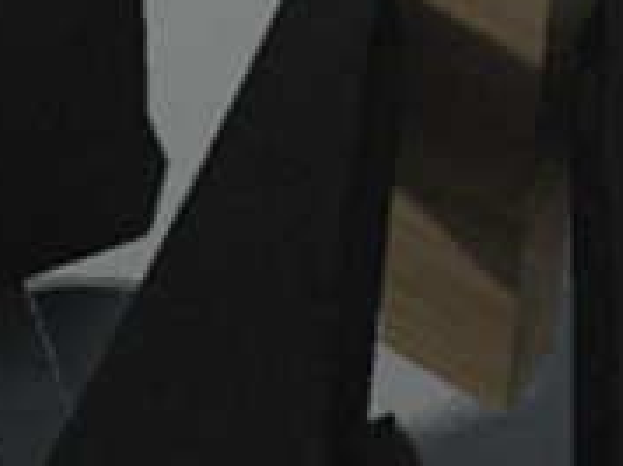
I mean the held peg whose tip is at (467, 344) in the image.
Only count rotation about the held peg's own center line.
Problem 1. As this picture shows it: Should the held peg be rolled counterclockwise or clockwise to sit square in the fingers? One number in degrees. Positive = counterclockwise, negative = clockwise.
30
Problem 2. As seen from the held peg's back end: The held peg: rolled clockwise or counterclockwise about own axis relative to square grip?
Clockwise
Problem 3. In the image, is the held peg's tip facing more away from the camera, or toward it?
Away
